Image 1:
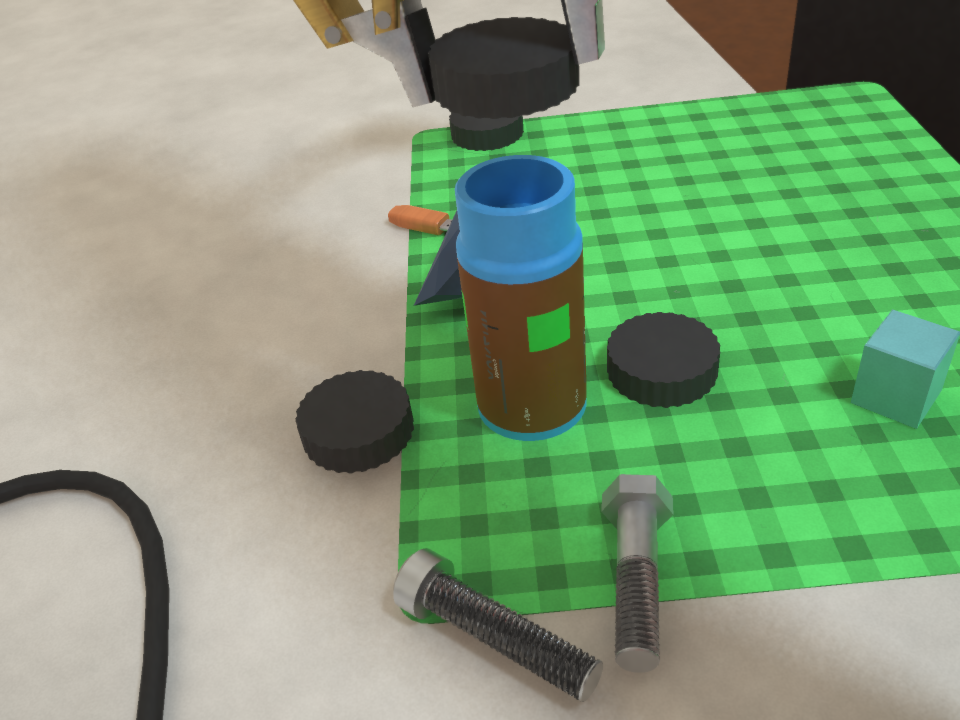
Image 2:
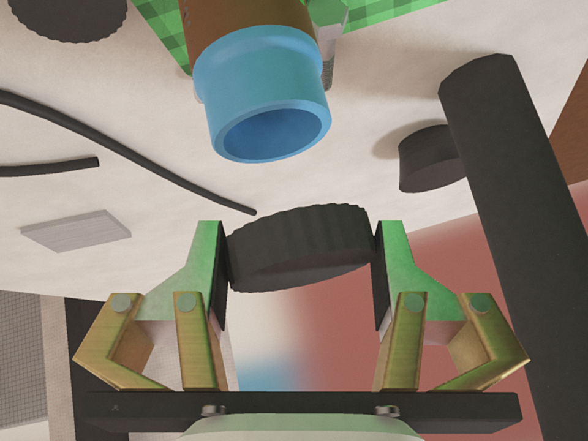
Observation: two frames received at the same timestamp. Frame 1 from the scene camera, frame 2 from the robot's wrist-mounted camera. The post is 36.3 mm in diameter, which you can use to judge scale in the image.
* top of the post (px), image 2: (273, 136)
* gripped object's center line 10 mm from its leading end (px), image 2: (303, 266)
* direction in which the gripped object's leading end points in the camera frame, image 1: [0.10, 0.76, 0.64]
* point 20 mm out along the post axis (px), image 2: (287, 198)
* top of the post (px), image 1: (514, 182)
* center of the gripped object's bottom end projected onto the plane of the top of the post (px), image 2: (272, 136)
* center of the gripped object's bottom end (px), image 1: (506, 86)
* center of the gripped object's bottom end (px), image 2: (295, 231)
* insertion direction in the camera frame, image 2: [-0.22, -0.93, 0.30]
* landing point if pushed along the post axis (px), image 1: (514, 182)
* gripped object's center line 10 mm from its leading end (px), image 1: (503, 51)
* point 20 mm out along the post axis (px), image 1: (509, 120)
